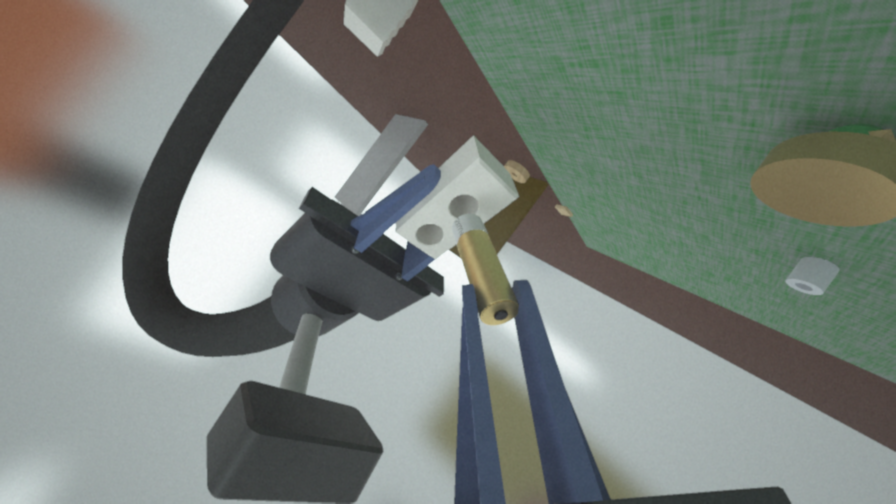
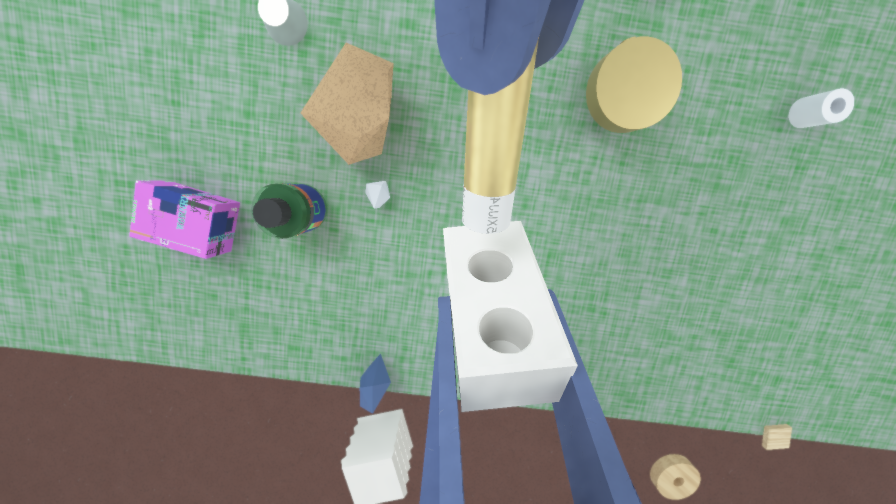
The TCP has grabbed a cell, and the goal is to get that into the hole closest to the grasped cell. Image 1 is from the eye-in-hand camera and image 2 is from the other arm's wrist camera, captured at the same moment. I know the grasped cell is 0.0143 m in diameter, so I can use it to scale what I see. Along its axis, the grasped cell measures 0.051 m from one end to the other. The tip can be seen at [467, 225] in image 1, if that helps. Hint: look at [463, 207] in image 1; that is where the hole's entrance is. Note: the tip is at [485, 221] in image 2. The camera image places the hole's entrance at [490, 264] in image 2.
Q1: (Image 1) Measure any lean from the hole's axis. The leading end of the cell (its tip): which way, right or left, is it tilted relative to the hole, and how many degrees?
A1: Left, 8°

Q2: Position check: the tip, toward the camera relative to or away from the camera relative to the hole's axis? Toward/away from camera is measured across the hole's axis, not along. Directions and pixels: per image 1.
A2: toward

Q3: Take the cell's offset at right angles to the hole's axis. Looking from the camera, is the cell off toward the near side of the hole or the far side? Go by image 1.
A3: Near side
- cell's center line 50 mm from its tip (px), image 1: [500, 313]
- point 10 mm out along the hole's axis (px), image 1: [465, 219]
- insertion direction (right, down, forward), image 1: [-0.05, -0.68, 0.73]
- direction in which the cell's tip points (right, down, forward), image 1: [-0.18, -0.66, 0.73]
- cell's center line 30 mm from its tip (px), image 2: [496, 115]
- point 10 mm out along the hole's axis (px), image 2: [491, 242]
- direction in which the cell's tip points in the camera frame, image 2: [-0.01, 0.79, 0.61]
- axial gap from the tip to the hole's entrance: 17.4 mm
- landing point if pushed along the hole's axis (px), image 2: [484, 262]
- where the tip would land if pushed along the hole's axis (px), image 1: [463, 204]

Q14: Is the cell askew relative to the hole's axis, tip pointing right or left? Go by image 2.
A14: left

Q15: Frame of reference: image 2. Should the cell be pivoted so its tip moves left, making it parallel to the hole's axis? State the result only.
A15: no
